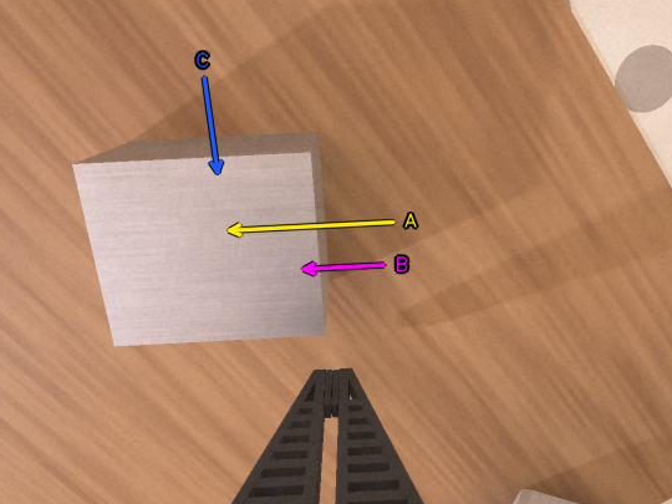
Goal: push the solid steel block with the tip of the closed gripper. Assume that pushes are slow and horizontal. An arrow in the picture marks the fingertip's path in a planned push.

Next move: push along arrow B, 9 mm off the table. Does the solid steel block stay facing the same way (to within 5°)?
No.
